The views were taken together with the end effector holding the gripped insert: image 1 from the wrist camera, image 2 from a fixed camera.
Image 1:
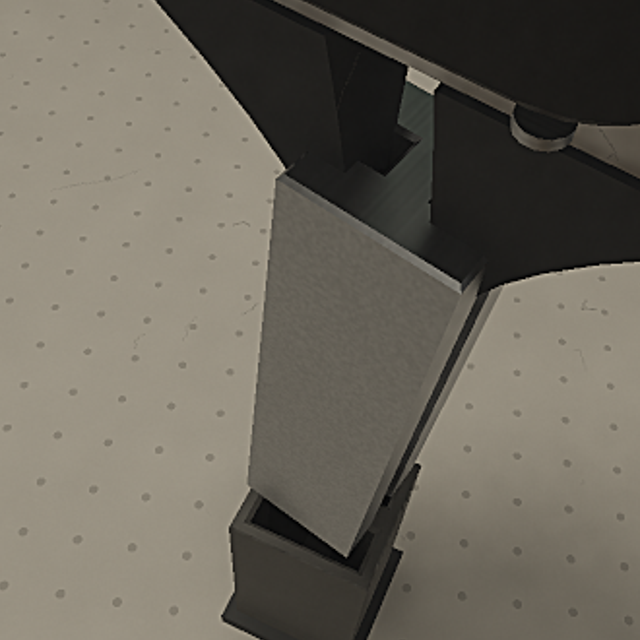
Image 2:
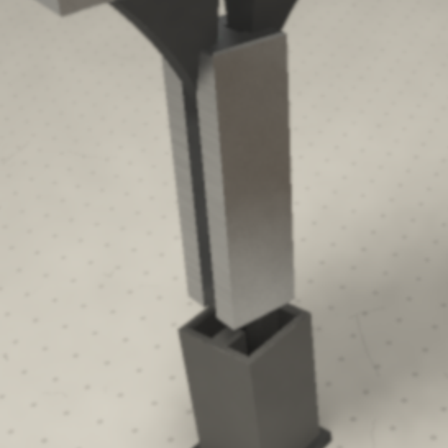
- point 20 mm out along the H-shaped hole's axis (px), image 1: [334, 453]
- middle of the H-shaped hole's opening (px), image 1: [328, 494]
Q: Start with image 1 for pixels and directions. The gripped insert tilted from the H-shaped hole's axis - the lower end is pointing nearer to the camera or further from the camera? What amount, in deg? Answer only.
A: further, 1.2 deg
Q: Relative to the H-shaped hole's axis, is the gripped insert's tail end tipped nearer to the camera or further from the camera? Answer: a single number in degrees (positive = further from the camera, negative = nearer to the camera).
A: -1.2
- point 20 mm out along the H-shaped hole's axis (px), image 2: [238, 272]
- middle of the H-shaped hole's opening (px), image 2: [244, 320]
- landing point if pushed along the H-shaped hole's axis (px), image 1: [328, 494]
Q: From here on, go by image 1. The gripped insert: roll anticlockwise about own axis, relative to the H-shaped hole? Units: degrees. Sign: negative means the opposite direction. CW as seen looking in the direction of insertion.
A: -11.0
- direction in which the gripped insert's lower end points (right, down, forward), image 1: [-0.13, 0.52, 0.84]
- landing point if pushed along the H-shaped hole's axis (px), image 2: [244, 319]
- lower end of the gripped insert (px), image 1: [331, 476]
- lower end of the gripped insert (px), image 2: [241, 299]
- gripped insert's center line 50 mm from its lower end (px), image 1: [370, 349]
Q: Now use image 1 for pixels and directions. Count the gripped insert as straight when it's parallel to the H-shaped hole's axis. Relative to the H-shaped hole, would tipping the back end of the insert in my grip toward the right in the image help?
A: No
